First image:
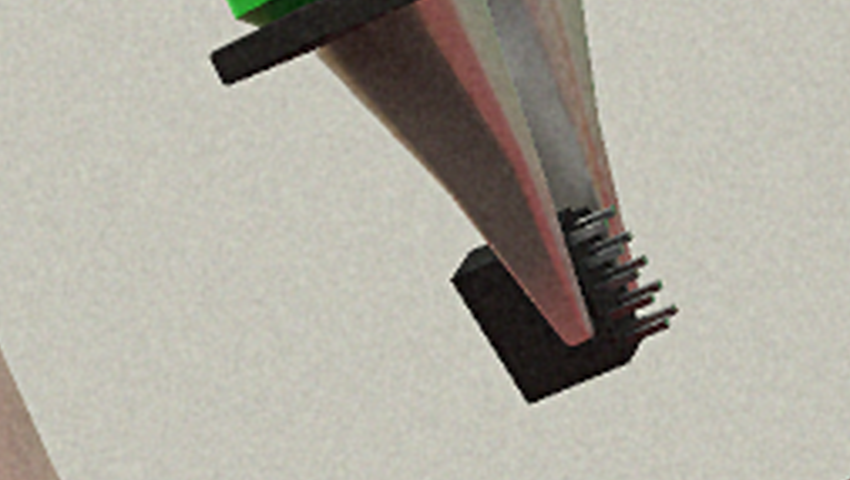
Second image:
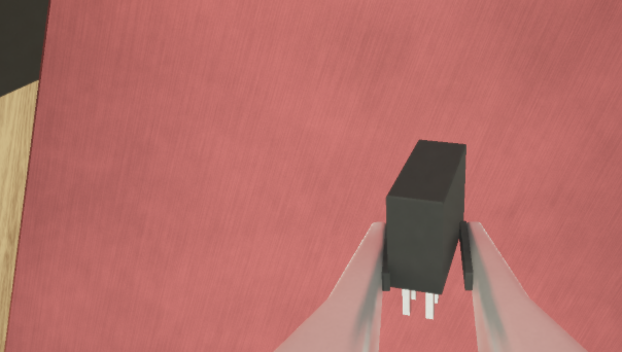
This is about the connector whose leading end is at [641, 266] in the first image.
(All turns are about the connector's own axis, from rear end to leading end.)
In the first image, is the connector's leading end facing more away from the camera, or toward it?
toward

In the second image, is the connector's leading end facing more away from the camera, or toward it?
away

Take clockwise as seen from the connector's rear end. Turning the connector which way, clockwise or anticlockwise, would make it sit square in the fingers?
anticlockwise
